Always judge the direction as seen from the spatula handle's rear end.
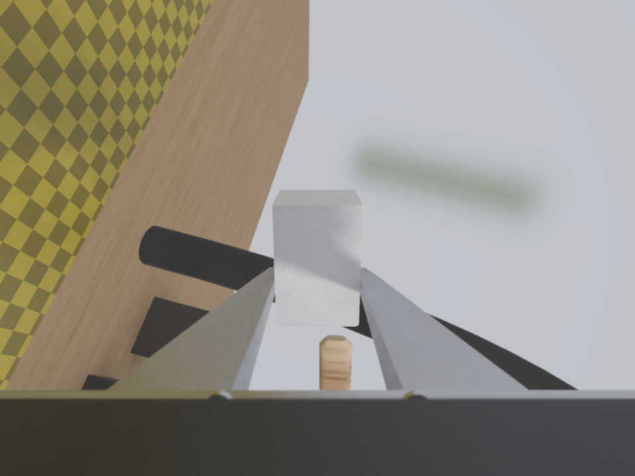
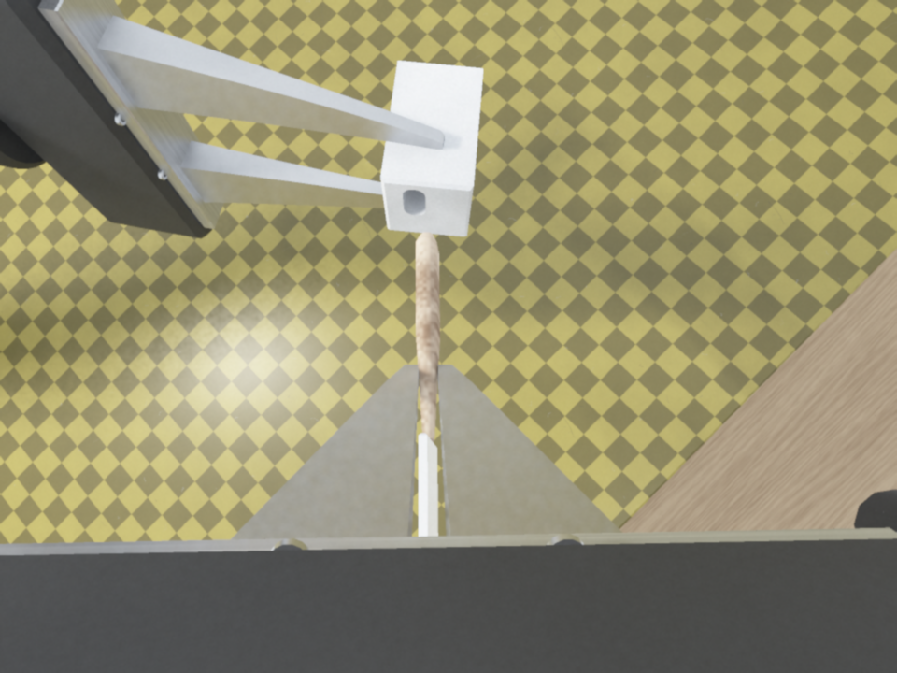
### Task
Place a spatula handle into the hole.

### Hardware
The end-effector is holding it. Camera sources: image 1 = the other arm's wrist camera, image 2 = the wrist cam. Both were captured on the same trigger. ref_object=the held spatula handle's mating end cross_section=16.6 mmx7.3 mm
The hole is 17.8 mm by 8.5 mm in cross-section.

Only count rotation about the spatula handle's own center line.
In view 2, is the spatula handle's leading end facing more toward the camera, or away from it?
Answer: Away

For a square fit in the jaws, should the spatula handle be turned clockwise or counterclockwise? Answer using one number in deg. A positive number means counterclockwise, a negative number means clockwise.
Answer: -6
